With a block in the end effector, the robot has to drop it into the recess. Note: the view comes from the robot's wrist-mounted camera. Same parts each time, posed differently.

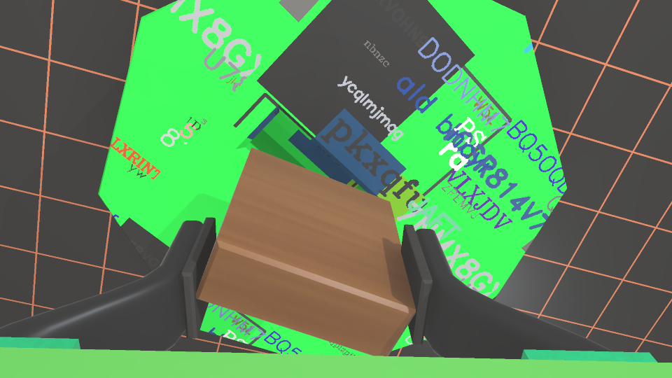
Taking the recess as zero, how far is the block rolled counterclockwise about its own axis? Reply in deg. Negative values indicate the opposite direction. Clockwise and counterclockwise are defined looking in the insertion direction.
+21

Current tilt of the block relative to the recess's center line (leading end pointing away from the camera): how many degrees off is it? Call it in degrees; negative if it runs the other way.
-1

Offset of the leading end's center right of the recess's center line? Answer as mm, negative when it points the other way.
-0.1

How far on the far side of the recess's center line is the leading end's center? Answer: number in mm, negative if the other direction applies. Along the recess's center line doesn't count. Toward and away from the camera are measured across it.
+0.2

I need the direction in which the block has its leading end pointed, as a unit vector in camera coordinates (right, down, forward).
[-0.02, -0.43, 0.90]

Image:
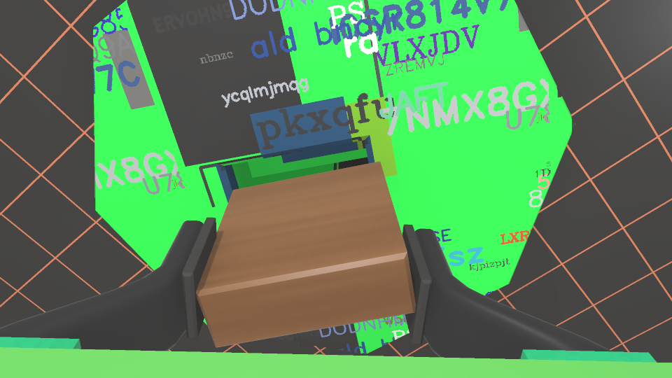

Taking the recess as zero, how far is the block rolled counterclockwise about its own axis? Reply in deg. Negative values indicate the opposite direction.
0

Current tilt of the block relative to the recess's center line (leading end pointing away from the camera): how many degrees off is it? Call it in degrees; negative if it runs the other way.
+1

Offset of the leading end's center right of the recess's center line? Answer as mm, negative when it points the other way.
+4.2

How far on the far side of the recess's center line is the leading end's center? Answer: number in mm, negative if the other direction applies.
+1.1

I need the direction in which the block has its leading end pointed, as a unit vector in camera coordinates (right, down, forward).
[-0.03, -0.41, 0.91]
